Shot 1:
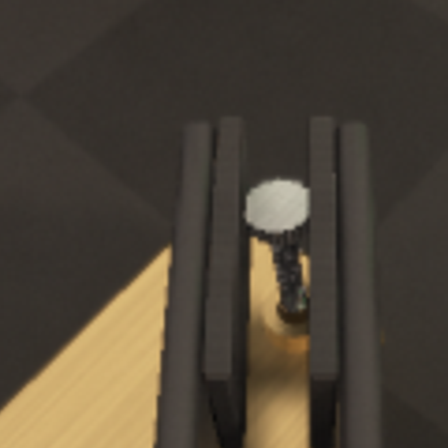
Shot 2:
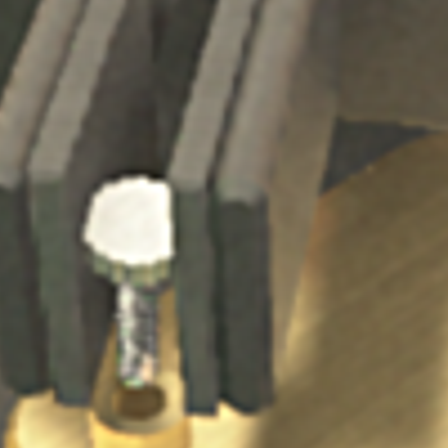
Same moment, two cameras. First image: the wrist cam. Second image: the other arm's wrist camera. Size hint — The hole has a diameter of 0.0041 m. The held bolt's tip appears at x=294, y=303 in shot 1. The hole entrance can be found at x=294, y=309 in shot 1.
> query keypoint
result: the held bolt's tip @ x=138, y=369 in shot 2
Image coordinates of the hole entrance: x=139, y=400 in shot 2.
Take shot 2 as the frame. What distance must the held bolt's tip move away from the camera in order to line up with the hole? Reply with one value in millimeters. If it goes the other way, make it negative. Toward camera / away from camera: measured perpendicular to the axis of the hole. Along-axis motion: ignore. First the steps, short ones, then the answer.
Shot 2: tip at x=138, y=369, hole at x=139, y=400
Shot 1: tip at x=294, y=303, hole at x=294, y=309
Let g be the gap along the axis, d the offset away from shot 2's camera, and s the offset to the right in shot 2
s ≈ 0.1 mm
In shot 2 it looks 2.3 mm out along the axis: 0.72 g + 0.69 d = 2.3
In shot 1 it looks 0.7 mm out along the axis: 0.44 g - 0.87 d - 0.2 s = 0.7
Solving: g = 2.7 mm, d = 0.5 mm
Final answer: -0.5
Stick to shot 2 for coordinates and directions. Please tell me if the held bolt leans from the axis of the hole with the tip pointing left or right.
Left
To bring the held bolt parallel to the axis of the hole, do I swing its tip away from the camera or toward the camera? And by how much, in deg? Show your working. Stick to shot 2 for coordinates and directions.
If it were straight, the held bolt would be seen about 47° from end-on
It's seen about 36° from end-on
Its back end leans 47 - 36 = 11° toward the camera, so its tip points away from the camera
Final answer: Toward, 11°
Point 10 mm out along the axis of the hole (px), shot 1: x=293, y=267
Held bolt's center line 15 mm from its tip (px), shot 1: x=279, y=214
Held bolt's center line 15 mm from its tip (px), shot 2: x=137, y=234
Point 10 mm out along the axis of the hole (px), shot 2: x=130, y=295
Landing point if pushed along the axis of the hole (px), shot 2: x=140, y=395
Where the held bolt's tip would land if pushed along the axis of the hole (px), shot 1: x=294, y=313
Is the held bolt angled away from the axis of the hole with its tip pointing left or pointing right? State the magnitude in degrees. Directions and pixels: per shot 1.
Right, 5°
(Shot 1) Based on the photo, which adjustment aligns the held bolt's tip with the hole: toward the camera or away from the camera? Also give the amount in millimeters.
Away, 0.5 mm
